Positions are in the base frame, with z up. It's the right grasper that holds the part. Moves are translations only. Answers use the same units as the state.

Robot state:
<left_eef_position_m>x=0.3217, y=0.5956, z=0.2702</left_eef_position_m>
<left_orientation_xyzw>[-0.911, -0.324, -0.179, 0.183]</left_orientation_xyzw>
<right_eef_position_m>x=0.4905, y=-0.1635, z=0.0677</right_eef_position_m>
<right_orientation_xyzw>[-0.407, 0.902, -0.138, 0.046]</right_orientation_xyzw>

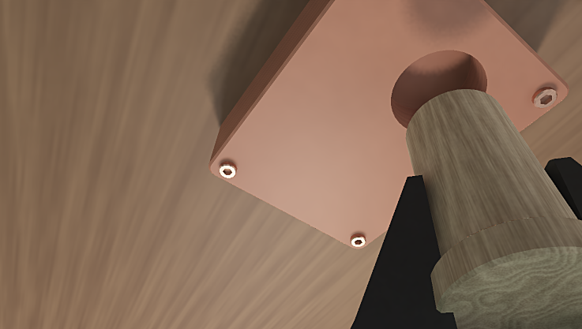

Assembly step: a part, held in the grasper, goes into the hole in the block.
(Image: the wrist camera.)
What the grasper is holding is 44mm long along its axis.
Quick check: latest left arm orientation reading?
[-0.911, -0.324, -0.179, 0.183]

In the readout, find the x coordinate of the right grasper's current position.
0.4905
